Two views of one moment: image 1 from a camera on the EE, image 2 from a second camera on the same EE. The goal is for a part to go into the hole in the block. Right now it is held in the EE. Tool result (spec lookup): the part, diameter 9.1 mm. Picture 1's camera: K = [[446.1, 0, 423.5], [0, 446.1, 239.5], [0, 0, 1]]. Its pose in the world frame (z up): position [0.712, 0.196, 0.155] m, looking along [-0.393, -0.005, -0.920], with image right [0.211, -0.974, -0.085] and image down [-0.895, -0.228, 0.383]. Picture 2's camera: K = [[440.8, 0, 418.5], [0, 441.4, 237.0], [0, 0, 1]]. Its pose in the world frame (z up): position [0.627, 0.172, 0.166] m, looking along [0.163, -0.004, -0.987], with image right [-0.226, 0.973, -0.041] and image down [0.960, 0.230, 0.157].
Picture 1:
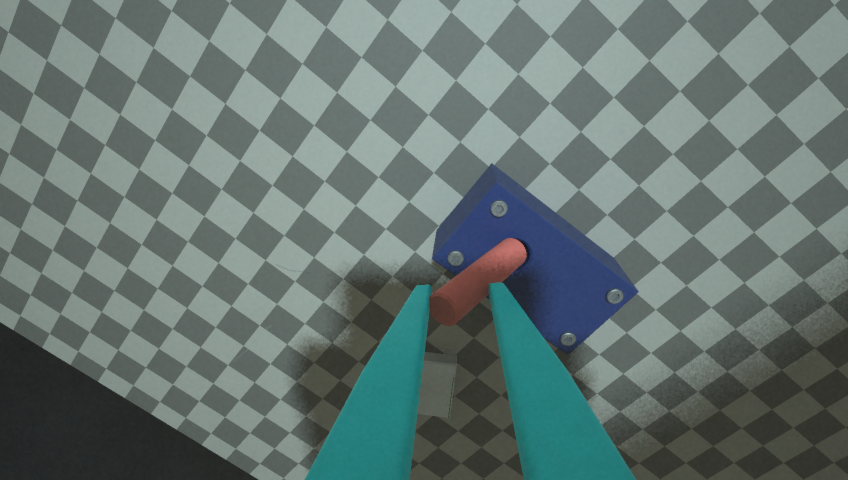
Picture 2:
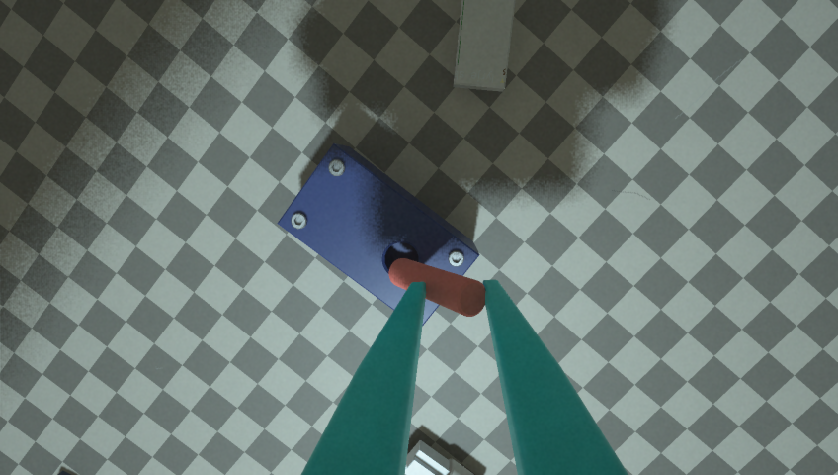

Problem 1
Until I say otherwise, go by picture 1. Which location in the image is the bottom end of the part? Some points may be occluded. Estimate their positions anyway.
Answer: [513, 251]
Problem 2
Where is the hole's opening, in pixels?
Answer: [512, 256]
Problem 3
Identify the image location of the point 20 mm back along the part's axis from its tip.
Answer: [480, 278]
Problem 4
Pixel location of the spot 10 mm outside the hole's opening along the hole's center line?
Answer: [515, 270]
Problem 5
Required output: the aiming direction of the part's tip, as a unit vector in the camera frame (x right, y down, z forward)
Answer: [0.59, -0.35, 0.72]
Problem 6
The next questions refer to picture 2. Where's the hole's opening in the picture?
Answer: [401, 259]
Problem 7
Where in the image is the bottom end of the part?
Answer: [400, 272]
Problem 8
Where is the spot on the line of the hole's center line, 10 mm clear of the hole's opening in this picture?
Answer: [398, 266]
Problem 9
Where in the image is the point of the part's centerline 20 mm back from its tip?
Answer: [433, 284]
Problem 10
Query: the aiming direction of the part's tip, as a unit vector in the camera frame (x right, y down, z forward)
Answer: [-0.49, -0.10, 0.87]
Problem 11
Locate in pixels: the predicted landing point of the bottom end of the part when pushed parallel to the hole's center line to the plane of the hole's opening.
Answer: [401, 269]
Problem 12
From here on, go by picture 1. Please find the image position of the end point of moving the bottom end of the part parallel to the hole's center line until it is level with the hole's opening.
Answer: [512, 246]
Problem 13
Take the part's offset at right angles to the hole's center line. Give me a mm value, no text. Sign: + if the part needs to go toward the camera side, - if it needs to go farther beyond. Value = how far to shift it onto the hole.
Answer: -3.1
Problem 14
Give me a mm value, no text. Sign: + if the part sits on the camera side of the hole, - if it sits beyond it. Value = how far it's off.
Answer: 3.1
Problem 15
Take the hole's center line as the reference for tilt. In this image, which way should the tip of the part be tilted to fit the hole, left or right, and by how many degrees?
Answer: Left, 31 degrees
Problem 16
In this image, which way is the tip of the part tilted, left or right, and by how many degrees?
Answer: Right, 31 degrees
